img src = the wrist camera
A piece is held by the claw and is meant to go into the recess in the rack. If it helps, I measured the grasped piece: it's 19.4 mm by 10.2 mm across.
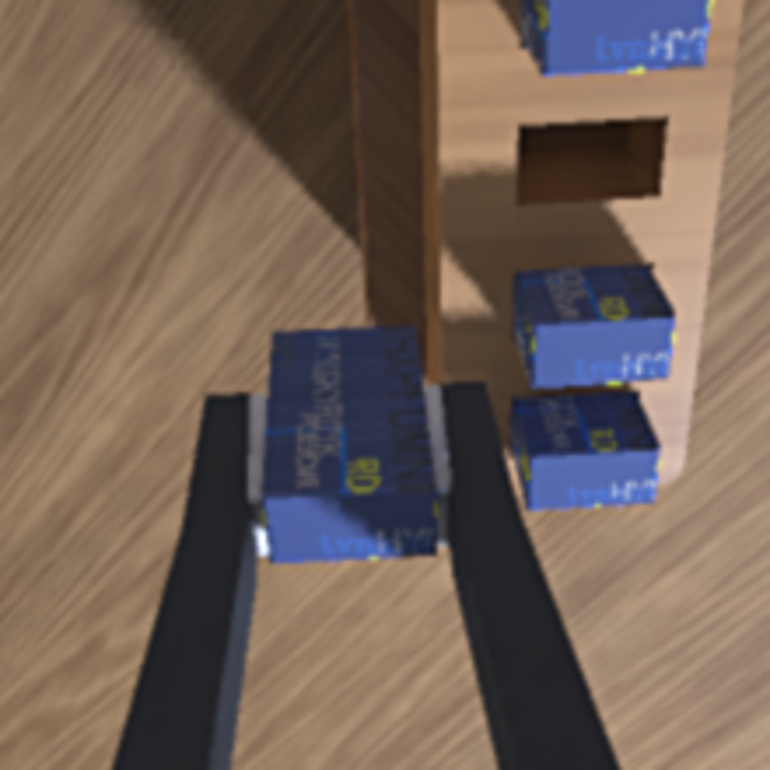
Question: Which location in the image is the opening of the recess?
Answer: [590, 162]
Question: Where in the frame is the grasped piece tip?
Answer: [345, 359]
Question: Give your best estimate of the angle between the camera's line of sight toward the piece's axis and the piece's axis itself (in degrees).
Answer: 29.9°
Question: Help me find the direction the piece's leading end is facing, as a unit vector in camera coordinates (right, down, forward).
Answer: [-0.04, -0.61, 0.79]
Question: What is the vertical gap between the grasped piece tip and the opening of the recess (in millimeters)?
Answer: 14.3 mm
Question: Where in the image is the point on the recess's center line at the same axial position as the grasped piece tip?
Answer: [611, 199]
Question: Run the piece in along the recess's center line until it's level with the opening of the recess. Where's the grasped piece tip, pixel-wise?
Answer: [343, 313]
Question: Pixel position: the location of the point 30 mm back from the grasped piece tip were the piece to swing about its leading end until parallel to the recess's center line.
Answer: [350, 478]
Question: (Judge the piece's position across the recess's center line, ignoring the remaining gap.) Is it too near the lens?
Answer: No
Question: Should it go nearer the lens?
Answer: Yes
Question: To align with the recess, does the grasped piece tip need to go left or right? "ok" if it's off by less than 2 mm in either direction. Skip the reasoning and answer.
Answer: Right
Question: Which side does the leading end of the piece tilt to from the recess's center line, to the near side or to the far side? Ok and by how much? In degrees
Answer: Near side, 2.2°
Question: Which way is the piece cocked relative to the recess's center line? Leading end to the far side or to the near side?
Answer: Near side
